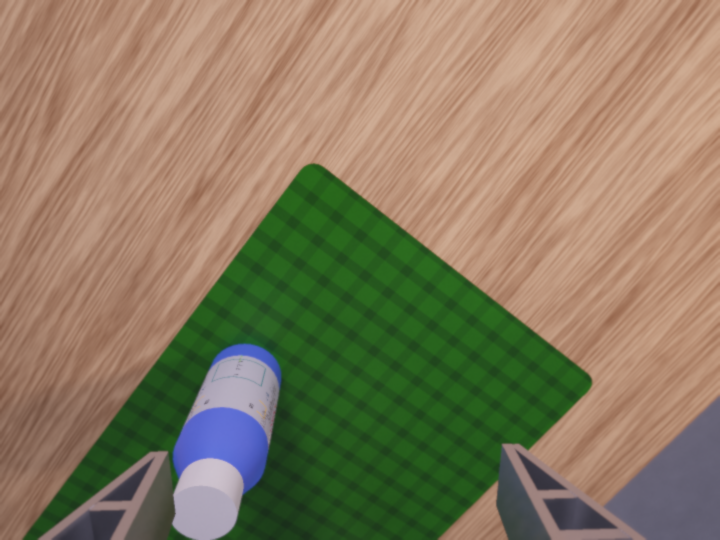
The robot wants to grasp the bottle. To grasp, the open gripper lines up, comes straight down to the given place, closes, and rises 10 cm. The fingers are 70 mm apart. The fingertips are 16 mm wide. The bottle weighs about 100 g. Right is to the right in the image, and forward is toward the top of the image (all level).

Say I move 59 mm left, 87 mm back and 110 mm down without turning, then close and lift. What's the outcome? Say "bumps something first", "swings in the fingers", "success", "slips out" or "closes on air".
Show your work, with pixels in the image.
Open fingertips: [131, 477] and [287, 474]
Their height above the table: 91 mm
Way in: clear.
The fingers overlap it by 23 mm from their tips.
Width at the pads: 31 mm
Once gripped, the pads press on it about 25° from head-on.
Weight: about 100 g
Center of mass: [231, 423], 0 mm horizontally from the middle of where it's gripped
The pads can hold that.
Answer: success

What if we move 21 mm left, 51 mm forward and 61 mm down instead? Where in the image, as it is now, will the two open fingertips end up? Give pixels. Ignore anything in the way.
[140, 192] and [383, 192]

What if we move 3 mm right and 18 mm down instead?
[207, 432] and [491, 426]

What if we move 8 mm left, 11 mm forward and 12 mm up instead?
[102, 482] and [481, 473]

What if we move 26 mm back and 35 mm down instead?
[215, 472] and [455, 466]

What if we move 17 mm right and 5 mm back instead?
[255, 500] and [574, 492]

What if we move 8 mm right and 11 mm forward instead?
[206, 437] and [541, 431]
